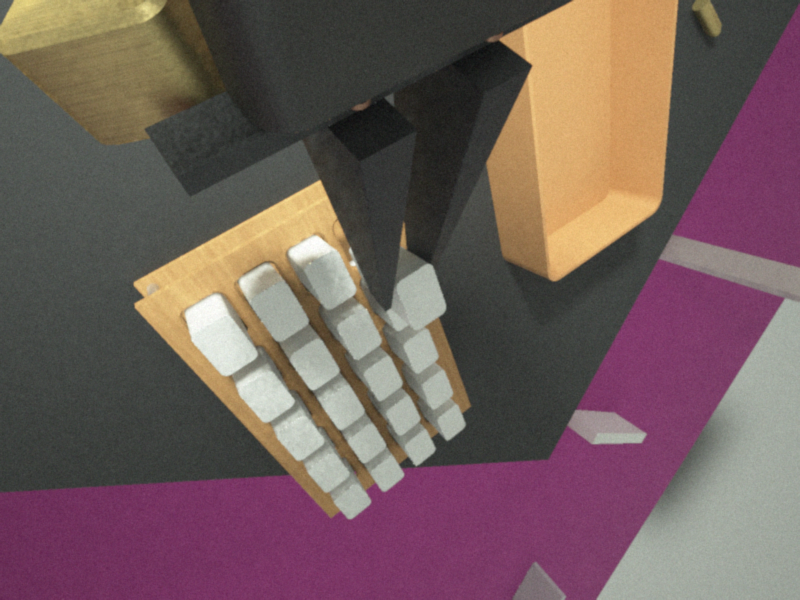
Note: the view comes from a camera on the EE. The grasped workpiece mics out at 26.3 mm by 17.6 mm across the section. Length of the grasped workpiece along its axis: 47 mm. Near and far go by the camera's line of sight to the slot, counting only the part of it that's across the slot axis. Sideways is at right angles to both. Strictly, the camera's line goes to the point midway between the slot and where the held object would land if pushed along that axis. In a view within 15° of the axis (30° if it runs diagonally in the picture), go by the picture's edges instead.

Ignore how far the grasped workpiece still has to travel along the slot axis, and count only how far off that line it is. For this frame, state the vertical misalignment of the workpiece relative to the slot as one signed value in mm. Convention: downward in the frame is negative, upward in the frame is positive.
-6 mm

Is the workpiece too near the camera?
No

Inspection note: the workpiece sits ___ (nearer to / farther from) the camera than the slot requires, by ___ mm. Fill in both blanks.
Farther from, 4 mm

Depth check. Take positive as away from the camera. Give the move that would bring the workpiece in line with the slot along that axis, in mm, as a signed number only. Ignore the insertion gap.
-4
